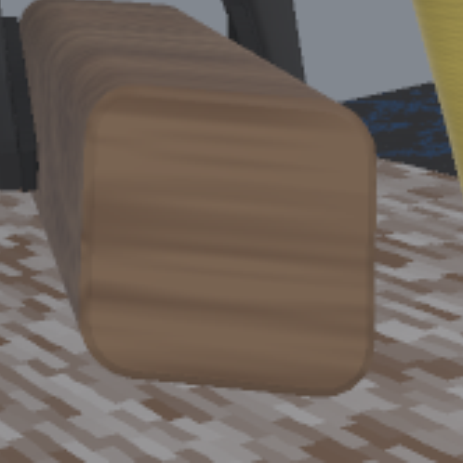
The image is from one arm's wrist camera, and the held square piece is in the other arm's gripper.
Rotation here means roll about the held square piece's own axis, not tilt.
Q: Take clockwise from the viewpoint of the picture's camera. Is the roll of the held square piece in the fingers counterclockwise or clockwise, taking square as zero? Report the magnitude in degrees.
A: Clockwise, 7 deg
